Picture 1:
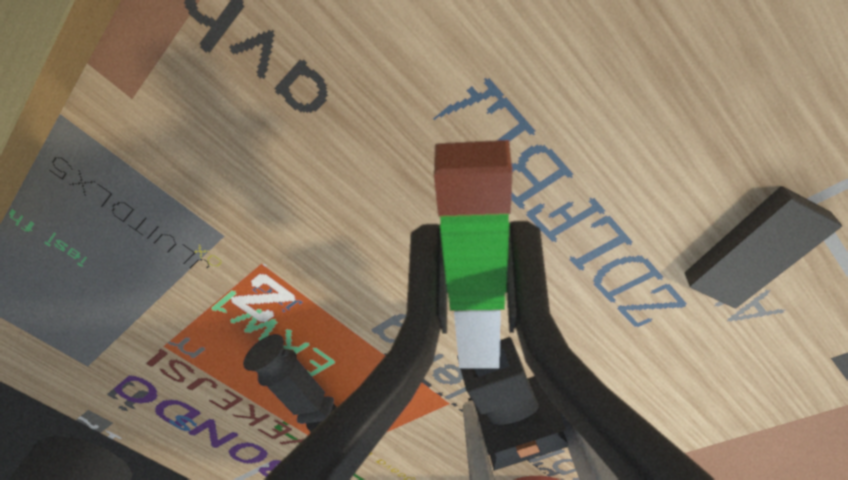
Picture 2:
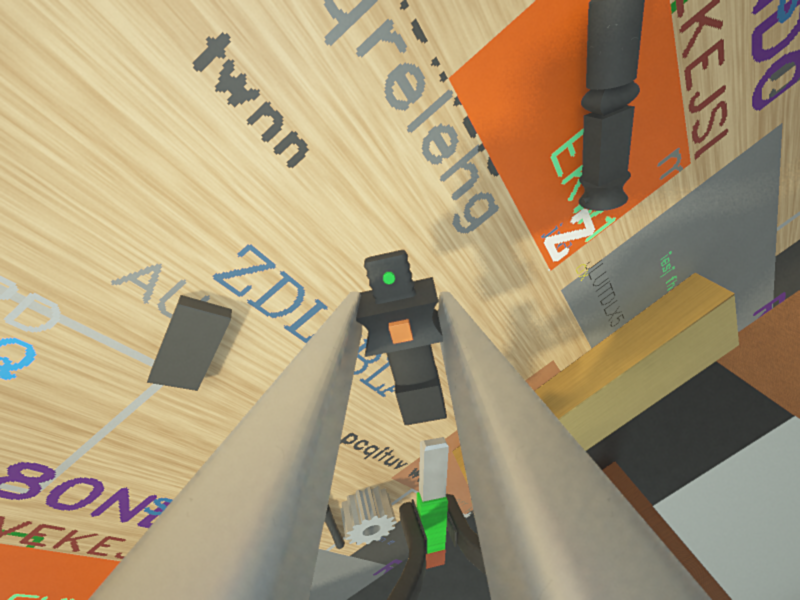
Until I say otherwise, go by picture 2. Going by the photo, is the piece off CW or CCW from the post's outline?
It's off 14° CW.
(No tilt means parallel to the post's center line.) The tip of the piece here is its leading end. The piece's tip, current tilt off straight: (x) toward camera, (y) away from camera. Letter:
y
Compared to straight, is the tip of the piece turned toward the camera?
No
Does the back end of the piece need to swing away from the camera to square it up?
Yes
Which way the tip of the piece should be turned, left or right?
It should be turned to the left.
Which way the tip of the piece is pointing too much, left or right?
It points too much to the right.
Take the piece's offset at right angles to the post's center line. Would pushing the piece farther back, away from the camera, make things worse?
Yes
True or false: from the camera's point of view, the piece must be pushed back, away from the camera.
False
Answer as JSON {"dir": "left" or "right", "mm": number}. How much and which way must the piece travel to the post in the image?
{"dir": "right", "mm": 4}
